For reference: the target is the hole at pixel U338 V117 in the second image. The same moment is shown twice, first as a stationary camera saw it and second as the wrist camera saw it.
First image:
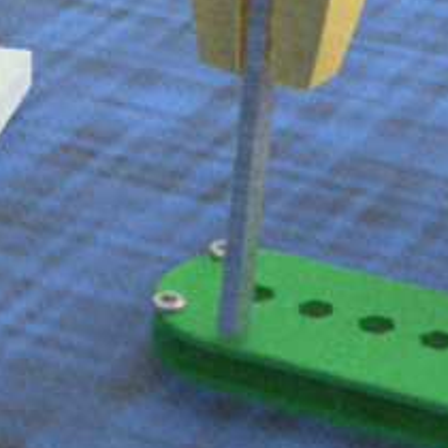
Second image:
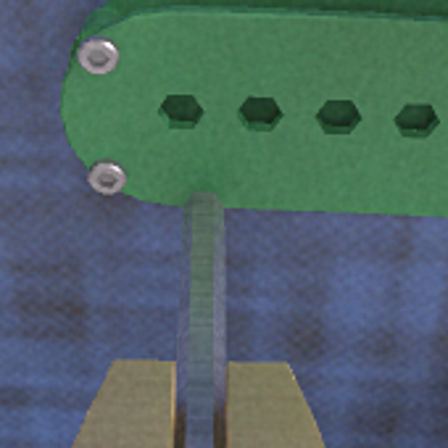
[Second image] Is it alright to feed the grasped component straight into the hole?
No. Swing the grasped component's back end 3° to the left and 7° away from the viewer, pivoting on its leading end. Move the grasped component 16.3 mm to the right and 13.2 mm toward the viewer. Then push it straight in.
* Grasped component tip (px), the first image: [232, 329]
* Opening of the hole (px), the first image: [376, 324]
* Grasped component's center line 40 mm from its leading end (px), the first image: [260, 64]
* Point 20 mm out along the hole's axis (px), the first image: [378, 198]
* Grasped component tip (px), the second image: [203, 205]
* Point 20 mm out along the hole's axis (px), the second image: [344, 225]
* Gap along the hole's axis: 1.4 mm
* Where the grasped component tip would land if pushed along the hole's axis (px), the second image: [204, 198]
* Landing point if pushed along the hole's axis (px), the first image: [232, 338]
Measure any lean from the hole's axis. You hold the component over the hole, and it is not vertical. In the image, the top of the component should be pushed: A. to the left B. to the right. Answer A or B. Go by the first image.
A
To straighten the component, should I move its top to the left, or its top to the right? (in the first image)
Top to the left
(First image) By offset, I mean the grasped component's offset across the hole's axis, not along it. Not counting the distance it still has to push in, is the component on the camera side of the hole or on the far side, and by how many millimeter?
On the camera side, 5.4 mm.
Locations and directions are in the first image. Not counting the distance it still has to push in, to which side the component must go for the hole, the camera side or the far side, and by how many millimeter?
To the far side, 5.4 mm.
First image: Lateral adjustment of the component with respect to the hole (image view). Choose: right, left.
Right
